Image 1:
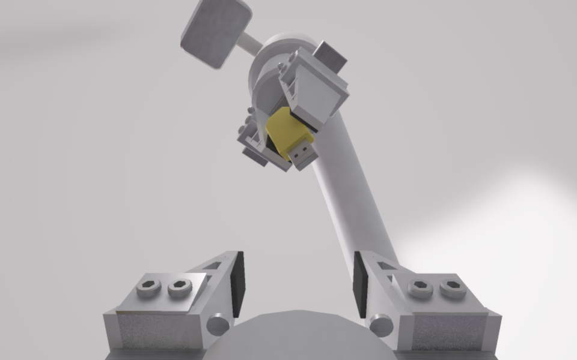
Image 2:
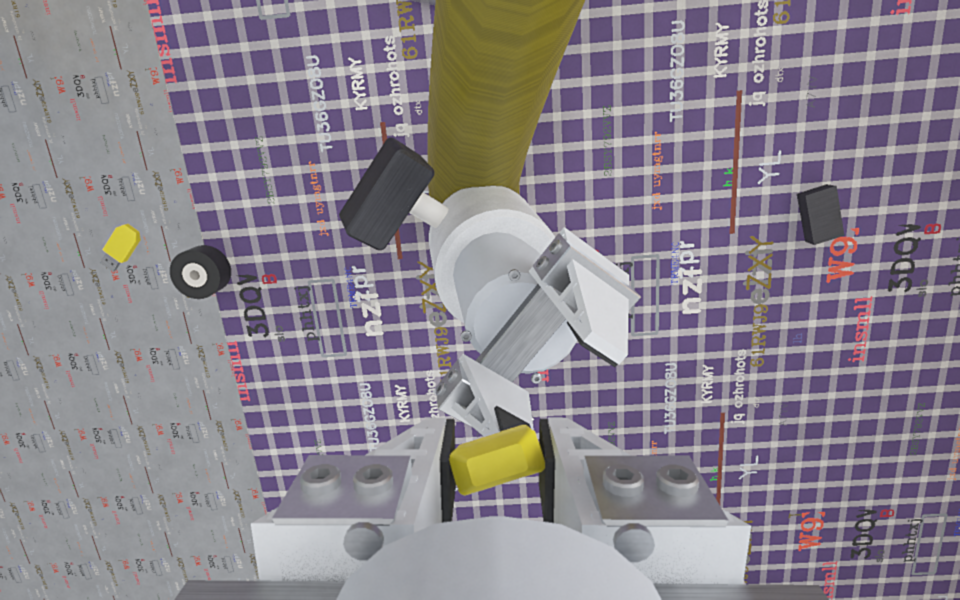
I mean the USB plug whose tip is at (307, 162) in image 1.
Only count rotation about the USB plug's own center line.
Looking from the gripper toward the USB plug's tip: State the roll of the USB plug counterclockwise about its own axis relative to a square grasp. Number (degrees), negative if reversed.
17
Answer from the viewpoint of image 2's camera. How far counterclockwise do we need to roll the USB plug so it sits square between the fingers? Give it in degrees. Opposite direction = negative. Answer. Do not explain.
-17
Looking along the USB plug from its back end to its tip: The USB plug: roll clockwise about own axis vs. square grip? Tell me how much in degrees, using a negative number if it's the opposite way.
-17
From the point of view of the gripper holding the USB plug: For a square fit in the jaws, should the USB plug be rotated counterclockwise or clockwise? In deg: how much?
Clockwise, 17°
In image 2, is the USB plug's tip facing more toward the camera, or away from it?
Away
